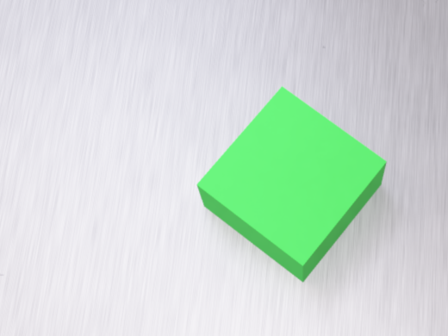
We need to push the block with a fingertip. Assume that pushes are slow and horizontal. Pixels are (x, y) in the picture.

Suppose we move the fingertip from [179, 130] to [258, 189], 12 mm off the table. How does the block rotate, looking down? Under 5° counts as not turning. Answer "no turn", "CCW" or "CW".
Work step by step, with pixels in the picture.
In the picture, it goes mostly right.
The center of mass is at [292, 184].
The push's line passes below the center of mass.
Pushing right, below the center of mass, turns it counterclockwise.
Answer: CCW
